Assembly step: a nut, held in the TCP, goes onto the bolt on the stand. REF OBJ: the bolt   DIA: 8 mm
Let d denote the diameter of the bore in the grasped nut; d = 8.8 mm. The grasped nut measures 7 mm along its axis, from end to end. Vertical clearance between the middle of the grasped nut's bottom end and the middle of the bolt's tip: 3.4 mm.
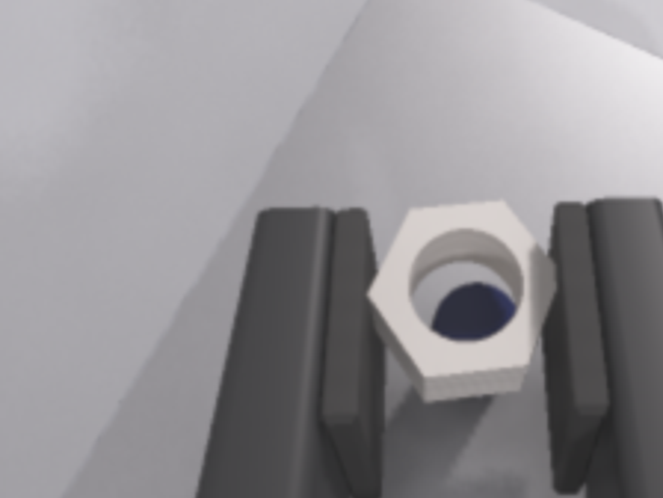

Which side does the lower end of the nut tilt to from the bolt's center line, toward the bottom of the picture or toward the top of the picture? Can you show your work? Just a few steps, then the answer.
Lower end at (463, 314)
10 mm back along its center line: (467, 267)
If it were straight, that would be at (463, 293)
The difference has a component of 26.5 px toward the top of the picture
At about 14.25 px/mm, that's 26.5 / 14.25 = 1.9 mm
Its tail end leans asin(1.9 / 10) = 11° that way, so its lower end points toward the bottom of the picture
Answer: down
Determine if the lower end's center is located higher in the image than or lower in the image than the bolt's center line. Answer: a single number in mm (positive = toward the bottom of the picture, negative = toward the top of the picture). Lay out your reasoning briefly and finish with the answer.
Lower end at (463, 314), bolt at (477, 328)
Gap along the axis ≈ 3.4 mm
Pushed straight on, it lands at (462, 320)
Its miss has a component of 8.1 px toward the top of the picture
Scale that way ≈ 12.5 px/mm
Offset = 8.1 / 12.5 = 0.6 mm
Answer: -0.6
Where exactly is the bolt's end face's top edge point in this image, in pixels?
(477, 281)
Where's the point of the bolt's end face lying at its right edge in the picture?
(522, 328)
